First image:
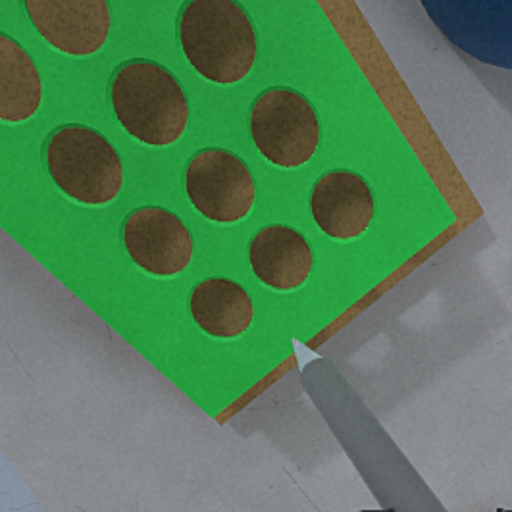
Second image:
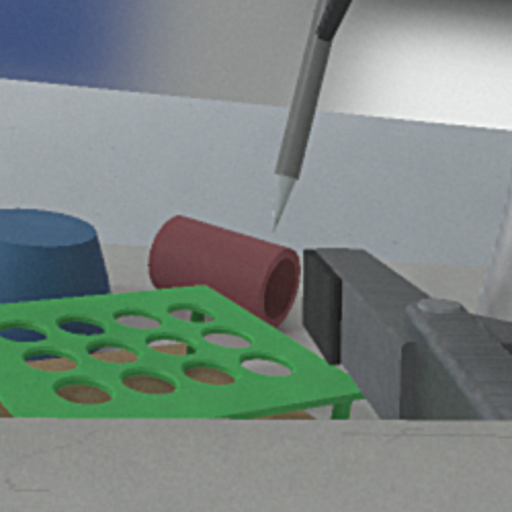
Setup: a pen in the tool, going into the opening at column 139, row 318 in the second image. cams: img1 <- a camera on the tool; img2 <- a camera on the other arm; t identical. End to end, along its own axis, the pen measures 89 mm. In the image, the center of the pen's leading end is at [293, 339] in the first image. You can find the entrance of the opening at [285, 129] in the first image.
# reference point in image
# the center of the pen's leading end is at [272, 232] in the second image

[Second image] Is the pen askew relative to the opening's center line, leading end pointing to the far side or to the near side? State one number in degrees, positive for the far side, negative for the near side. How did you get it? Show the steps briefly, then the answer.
If it were straight, the pen would be seen about 75° from end-on
It's seen about 90° from end-on
Its rear end leans 90 - 75 = 15° to the far side, so its leading end points to the near side
=> -15
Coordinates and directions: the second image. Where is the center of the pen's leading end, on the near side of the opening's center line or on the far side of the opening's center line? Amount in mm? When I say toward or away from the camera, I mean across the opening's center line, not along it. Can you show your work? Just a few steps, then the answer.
Leading end at [272, 232], opening at [139, 318]
Gap along the axis ≈ 33.6 mm
Pushed straight in, it lands at [258, 338]
Its miss has a component of 2.9 px to the near side
Scale that way ≈ 1.21 px/mm
Offset = 2.9 / 1.21 = 2.4 mm
=> 2.4 mm to the near side
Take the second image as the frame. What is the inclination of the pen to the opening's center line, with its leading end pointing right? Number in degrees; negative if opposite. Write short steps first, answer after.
Leading end at [272, 232]
50 mm back along its center line: [312, 71]
If it were straight, that would be at [295, 66]
The difference has a component of 20.8 px right
At about 3.43 px/mm, that's 20.8 / 3.43 = 6.1 mm
Its rear end leans asin(6.1 / 50) = 7° that way, so its leading end points left
=> -7
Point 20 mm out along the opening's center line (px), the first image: [284, 133]
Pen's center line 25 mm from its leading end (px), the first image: [333, 395]
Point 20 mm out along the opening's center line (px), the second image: [146, 256]
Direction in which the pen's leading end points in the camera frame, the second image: [-0.25, 0.96, -0.09]
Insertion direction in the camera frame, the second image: [-0.10, 0.98, 0.17]
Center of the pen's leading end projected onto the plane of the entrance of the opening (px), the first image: [292, 297]
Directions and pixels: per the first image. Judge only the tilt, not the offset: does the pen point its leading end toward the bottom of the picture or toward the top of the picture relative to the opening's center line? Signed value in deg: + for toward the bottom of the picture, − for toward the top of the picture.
-7
